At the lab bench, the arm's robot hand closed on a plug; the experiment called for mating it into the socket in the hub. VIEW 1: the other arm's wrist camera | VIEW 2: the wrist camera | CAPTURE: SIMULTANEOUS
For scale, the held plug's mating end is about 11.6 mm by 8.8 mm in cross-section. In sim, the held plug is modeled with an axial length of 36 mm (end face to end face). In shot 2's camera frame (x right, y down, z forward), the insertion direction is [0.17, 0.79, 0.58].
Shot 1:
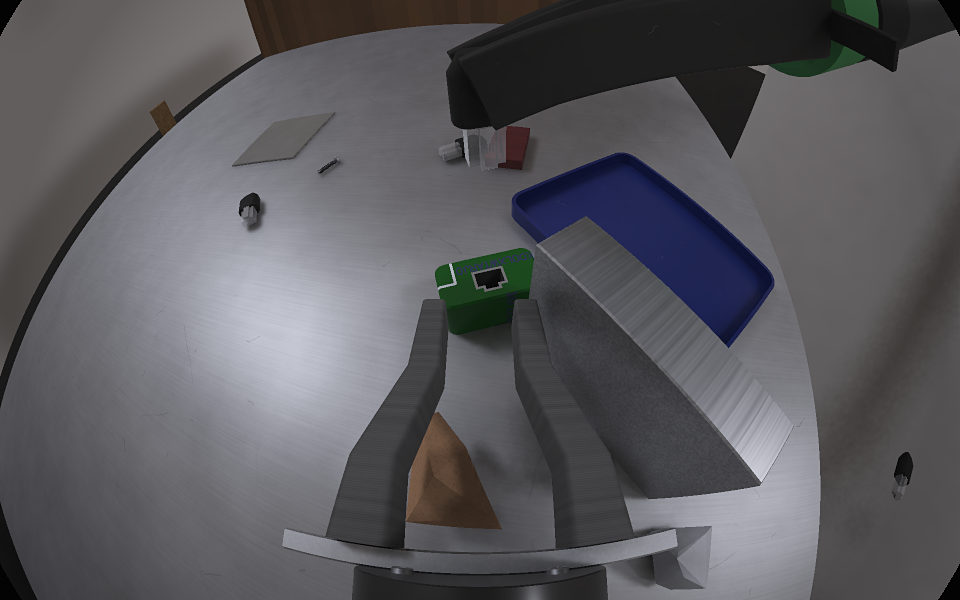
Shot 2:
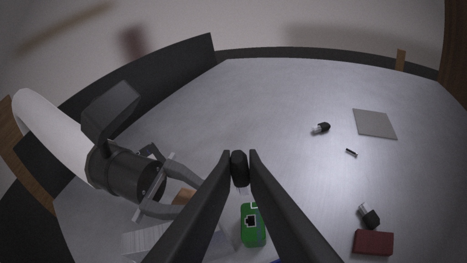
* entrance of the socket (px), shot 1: [489, 277]
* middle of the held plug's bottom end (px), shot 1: [485, 160]
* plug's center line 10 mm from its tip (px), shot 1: [484, 133]
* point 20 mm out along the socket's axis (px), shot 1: [488, 247]
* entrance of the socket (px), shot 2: [251, 220]
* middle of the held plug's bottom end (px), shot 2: [244, 189]
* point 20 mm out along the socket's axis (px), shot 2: [249, 212]
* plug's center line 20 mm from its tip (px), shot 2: [240, 172]
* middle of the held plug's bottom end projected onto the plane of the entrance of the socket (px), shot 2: [251, 221]
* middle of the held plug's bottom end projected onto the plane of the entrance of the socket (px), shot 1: [489, 276]
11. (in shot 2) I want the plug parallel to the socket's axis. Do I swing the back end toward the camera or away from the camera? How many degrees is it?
0°
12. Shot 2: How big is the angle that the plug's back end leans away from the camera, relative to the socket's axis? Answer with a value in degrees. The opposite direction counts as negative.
0
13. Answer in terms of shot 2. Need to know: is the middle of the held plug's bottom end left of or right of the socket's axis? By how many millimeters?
1 mm right
